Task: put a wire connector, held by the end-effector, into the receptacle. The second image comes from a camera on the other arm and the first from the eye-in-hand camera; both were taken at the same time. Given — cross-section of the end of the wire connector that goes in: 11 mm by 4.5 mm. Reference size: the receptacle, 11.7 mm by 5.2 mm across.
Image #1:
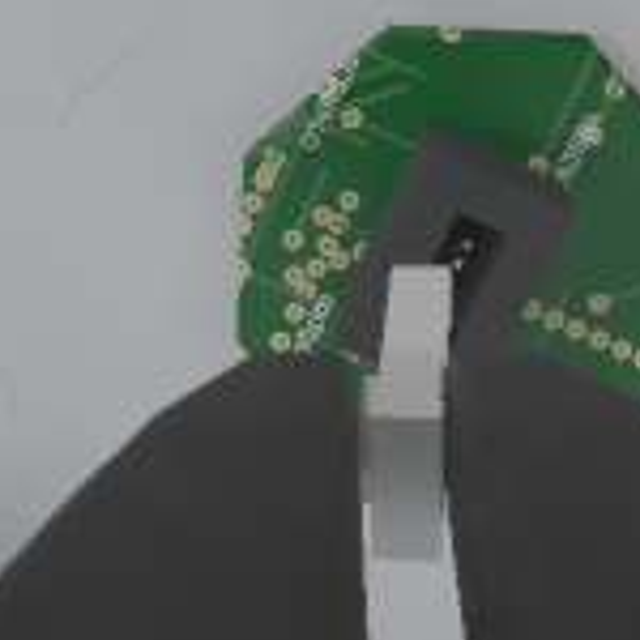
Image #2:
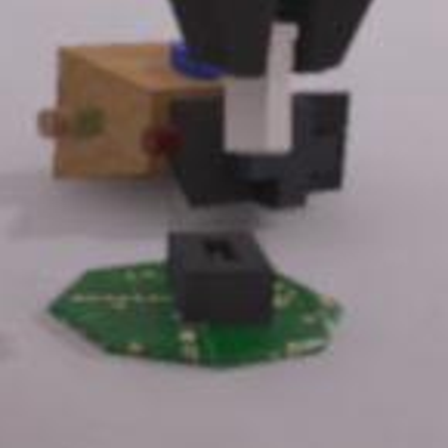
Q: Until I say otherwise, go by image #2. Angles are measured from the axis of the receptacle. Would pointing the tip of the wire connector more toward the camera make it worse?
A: Yes
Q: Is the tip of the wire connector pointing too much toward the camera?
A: Yes
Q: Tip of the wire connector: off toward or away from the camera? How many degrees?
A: Toward, 14°
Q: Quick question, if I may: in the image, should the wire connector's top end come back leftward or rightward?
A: It should come back 3° rightward.
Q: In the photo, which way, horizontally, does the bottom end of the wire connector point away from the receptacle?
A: Right
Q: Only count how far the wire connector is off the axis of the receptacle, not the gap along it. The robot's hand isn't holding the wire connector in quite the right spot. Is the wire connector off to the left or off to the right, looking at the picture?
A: It's off to the right.
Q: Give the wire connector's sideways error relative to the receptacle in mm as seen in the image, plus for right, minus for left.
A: +4.7 mm
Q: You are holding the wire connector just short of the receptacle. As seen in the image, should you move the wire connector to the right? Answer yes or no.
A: No
